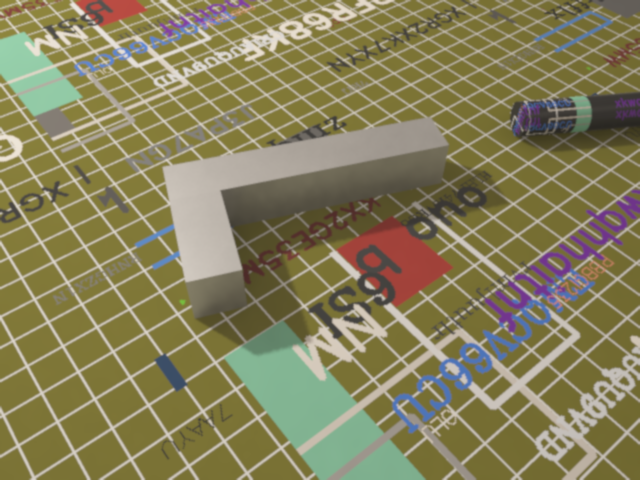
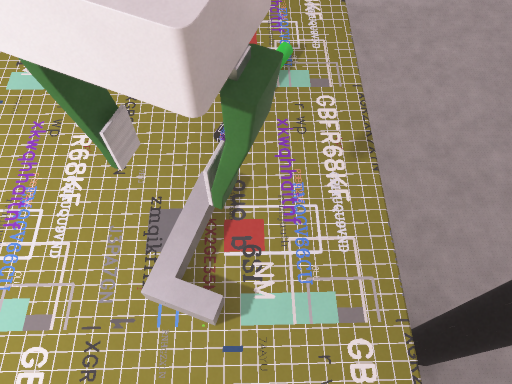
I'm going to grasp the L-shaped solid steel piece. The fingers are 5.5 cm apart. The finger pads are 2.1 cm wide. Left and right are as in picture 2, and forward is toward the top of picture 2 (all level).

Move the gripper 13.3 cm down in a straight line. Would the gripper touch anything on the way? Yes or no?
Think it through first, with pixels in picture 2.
Path of the gripper's tip: [173, 173] to [198, 252]
Height above the table: 12.4 cm to -1.0 cm
After 12.4 cm, a finger hits the table at [234, 251].
Answer: Yes
